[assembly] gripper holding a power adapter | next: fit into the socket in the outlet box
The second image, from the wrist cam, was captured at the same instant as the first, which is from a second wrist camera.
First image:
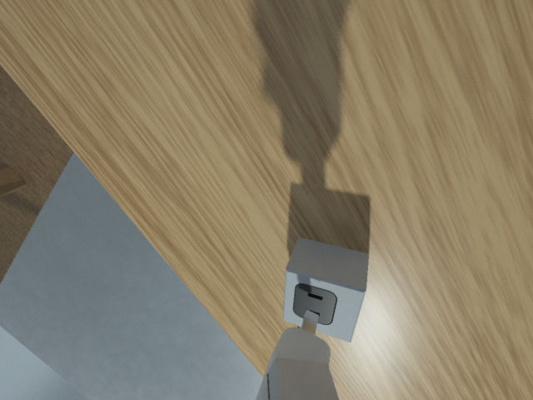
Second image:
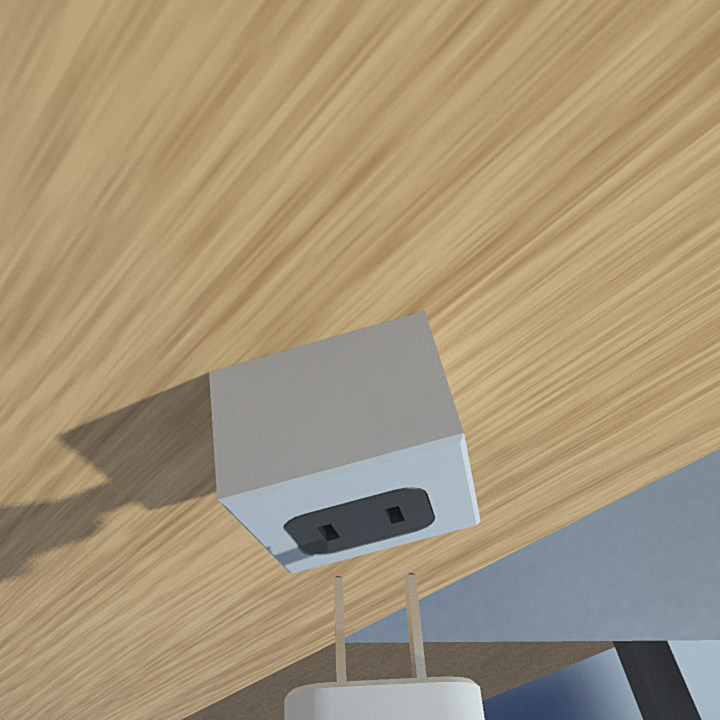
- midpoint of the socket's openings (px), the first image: [313, 304]
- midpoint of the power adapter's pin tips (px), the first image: [307, 321]
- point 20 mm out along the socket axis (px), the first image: [304, 339]
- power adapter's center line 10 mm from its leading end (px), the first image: [303, 338]
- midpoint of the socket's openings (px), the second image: [361, 523]
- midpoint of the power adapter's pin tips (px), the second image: [374, 580]
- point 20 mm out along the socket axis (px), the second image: [383, 635]
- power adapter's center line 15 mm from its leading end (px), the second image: [379, 671]
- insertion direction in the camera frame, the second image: [-0.18, -0.79, 0.59]
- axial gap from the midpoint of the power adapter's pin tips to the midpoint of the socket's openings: 0.0103 m
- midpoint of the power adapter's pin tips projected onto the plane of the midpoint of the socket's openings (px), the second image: [363, 525]
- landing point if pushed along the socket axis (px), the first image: [312, 304]

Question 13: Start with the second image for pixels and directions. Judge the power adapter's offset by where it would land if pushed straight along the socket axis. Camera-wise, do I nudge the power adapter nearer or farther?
nearer

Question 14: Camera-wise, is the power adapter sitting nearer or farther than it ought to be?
farther

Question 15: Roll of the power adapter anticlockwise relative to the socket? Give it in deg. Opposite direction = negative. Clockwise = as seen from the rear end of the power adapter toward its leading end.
-14

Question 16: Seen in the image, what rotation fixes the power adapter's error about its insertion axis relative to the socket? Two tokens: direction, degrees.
anticlockwise 14

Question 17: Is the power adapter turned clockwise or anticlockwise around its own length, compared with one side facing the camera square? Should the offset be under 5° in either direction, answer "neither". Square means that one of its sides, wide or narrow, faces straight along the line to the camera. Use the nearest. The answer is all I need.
neither

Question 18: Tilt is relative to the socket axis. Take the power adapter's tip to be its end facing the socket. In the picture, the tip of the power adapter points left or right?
right

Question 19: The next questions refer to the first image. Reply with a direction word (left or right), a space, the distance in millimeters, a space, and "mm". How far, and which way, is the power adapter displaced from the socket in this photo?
left 0.9 mm

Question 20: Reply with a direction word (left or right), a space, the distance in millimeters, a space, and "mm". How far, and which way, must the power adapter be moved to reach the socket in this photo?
right 0.9 mm
